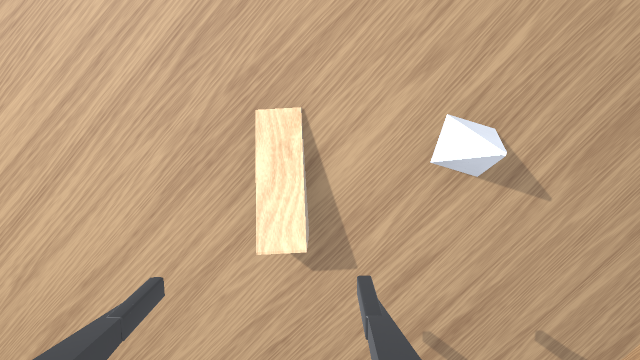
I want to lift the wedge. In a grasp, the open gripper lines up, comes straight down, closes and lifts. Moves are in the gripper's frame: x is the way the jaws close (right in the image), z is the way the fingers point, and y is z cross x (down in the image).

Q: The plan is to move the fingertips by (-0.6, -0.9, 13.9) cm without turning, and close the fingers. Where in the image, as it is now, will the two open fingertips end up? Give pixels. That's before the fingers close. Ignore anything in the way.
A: (231, 196) and (333, 195)

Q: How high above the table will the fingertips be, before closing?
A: 2.7 cm

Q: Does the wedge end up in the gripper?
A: Yes
